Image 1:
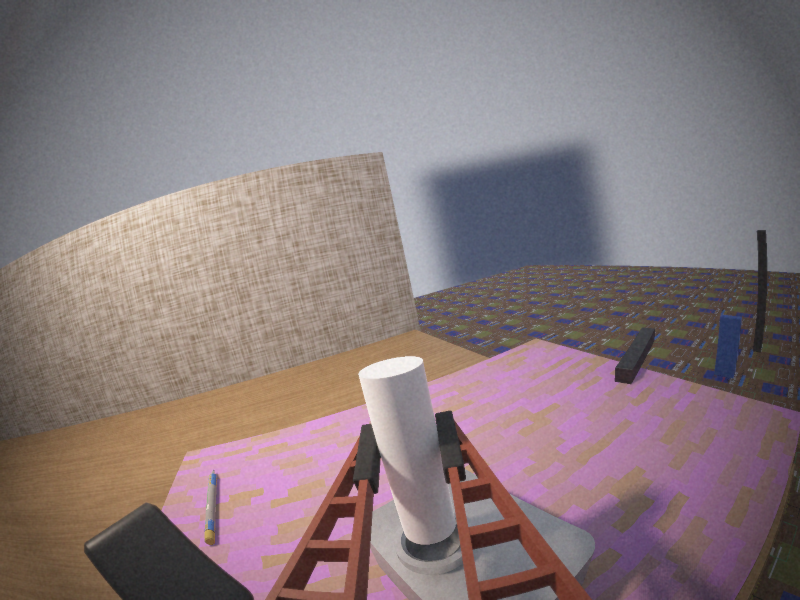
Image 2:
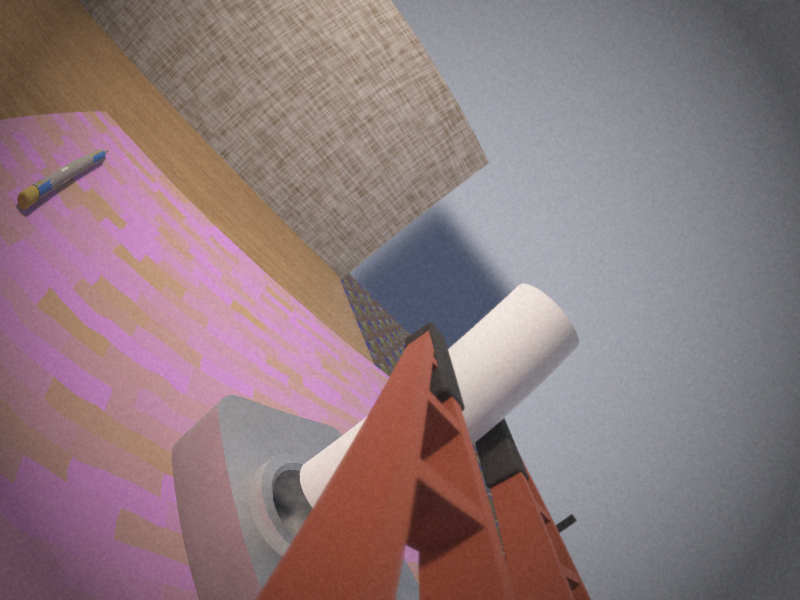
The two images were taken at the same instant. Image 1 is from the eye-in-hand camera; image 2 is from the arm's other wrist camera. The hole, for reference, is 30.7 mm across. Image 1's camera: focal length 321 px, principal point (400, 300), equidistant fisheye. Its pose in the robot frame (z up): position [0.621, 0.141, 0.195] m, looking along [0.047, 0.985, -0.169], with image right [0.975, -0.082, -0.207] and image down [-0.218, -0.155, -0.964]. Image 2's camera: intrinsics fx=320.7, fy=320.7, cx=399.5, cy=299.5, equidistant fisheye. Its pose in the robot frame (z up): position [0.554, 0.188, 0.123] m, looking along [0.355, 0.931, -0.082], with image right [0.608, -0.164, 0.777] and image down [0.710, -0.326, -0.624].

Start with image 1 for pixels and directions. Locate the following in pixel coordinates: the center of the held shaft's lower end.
(429, 526)

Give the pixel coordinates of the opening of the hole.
(432, 536)

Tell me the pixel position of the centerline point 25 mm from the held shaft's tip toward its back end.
(420, 491)

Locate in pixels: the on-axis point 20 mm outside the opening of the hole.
(426, 514)

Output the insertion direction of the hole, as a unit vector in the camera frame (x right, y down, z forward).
[0.21, 0.96, 0.17]

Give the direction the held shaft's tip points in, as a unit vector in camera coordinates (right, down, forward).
[0.21, 0.98, 0.07]

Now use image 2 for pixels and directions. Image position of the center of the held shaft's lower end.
(330, 494)

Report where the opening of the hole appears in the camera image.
(311, 505)

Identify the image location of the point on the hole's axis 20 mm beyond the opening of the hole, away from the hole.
(353, 482)

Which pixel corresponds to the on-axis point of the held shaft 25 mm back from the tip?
(386, 455)

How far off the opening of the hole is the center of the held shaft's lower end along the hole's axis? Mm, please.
9 mm

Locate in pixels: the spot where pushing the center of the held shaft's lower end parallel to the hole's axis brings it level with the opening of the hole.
(311, 504)

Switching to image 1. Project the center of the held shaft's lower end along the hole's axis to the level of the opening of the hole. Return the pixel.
(432, 536)

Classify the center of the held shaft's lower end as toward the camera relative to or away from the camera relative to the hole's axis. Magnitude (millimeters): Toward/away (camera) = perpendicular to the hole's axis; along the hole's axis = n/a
0 mm

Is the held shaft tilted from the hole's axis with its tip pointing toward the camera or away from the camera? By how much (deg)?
Toward, 6 degrees

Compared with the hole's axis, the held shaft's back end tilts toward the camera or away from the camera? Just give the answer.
Away
